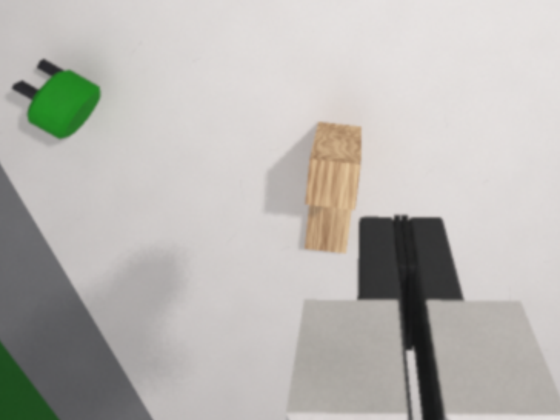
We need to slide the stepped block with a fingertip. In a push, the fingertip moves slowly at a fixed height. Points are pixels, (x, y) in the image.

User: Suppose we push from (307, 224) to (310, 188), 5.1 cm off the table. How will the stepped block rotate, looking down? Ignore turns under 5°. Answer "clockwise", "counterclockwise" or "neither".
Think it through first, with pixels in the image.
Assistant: In the image, it goes mostly up.
The center of mass is at (334, 175). Projected to the push's height, it's at (331, 196).
The push's line passes left of the center of mass.
Pushing up, left of the center of mass, turns it clockwise.
Answer: clockwise
